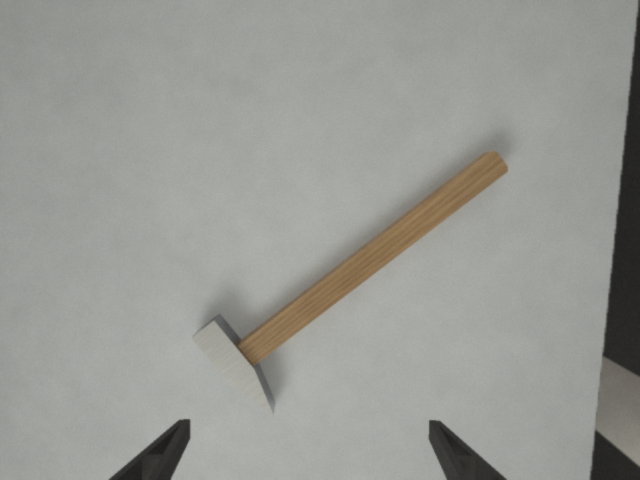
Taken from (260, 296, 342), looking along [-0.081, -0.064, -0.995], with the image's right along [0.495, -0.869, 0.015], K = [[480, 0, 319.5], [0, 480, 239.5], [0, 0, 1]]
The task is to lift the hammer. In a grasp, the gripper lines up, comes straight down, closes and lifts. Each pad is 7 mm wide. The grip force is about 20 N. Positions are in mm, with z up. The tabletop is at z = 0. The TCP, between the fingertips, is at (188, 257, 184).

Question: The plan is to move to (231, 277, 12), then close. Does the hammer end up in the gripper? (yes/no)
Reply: no

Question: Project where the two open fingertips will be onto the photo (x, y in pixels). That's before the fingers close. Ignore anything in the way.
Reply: (257, 240) and (376, 241)

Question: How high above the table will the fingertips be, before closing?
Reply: 12 mm
